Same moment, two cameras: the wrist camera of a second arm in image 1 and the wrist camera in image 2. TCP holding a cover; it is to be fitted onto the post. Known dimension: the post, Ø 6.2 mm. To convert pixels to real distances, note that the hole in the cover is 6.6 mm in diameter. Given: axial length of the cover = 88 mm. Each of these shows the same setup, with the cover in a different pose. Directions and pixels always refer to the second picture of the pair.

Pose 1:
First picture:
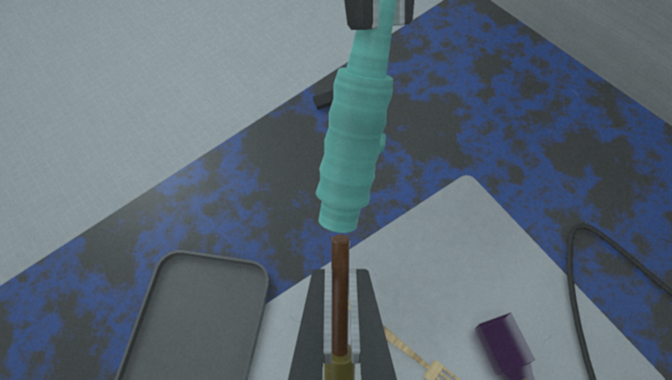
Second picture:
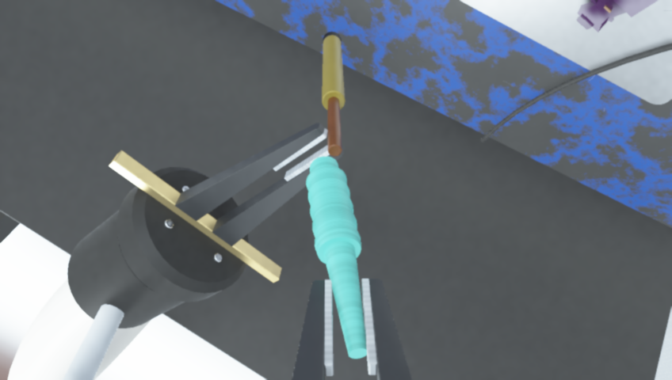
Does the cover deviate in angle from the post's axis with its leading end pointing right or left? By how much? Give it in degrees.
7 deg left

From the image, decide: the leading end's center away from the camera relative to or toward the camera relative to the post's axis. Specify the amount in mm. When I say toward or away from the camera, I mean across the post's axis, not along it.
2.9 mm away

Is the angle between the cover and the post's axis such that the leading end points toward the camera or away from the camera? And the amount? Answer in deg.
6 deg toward

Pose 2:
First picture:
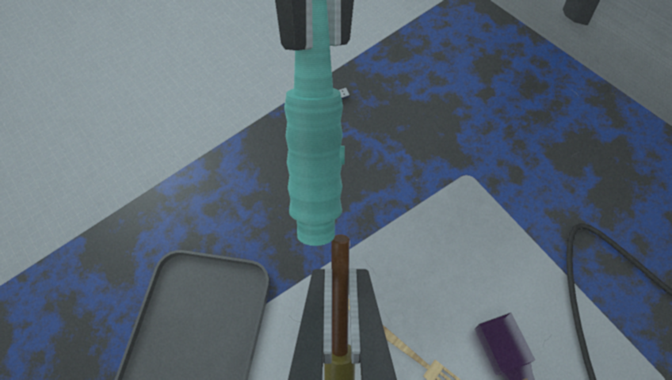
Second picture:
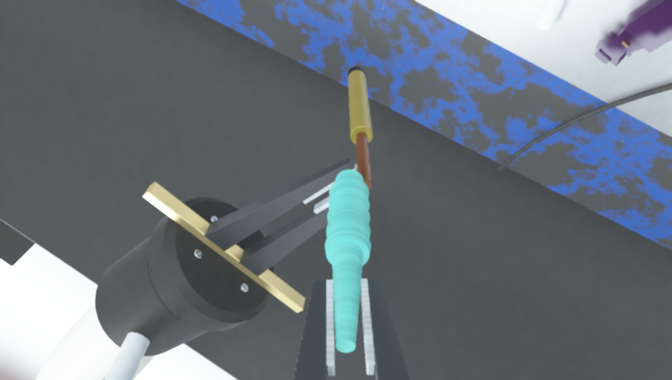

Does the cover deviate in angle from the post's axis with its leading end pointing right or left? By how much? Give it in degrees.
2 deg right

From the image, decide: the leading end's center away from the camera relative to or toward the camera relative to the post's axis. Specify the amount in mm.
4.8 mm toward

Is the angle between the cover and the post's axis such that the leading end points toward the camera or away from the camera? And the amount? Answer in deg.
1 deg toward
